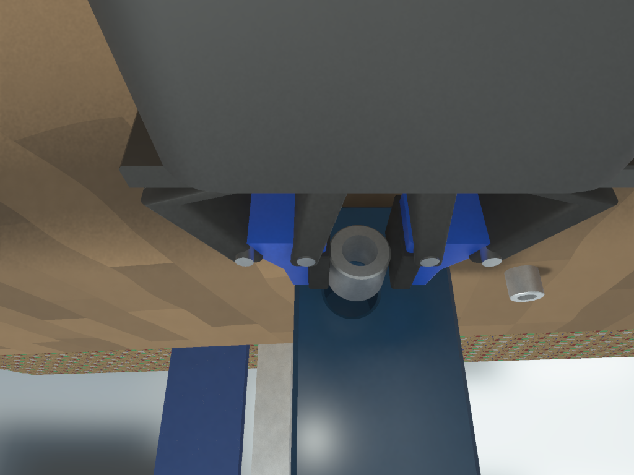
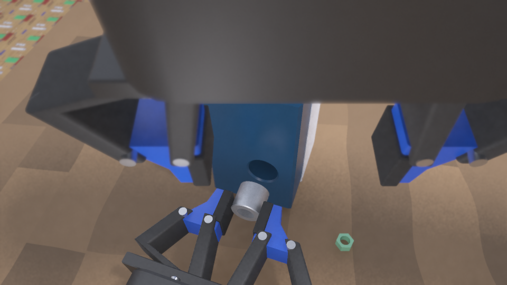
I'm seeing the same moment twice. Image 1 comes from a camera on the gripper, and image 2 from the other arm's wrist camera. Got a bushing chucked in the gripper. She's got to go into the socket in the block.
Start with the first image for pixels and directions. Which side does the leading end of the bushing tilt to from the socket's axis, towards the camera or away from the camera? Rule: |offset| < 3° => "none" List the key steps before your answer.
If it were straight, the bushing would be seen about 21° from end-on
It's seen about 27° from end-on
Its rear end leans 27 - 21 = 6° away from the camera, so its leading end points towards the camera
=> Towards
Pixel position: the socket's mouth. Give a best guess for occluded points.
[351, 289]
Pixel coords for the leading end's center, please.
[355, 274]
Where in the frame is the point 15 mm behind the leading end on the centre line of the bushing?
[359, 251]
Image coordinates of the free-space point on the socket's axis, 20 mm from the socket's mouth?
[356, 268]
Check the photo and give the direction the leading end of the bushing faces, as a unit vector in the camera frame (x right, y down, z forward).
[0.00, 0.52, 0.85]
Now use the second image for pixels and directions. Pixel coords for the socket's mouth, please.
[262, 171]
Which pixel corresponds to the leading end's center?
[254, 190]
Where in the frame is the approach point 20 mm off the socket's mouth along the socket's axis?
[251, 197]
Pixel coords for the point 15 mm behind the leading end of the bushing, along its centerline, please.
[246, 212]
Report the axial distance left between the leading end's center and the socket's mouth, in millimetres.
14.7 mm
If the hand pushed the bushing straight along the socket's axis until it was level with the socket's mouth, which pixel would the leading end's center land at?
[262, 171]
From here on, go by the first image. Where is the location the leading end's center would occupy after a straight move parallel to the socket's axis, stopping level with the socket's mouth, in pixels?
[351, 289]
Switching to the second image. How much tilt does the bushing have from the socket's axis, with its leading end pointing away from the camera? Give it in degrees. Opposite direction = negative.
-5
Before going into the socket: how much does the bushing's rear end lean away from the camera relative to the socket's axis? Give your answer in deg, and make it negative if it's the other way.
5
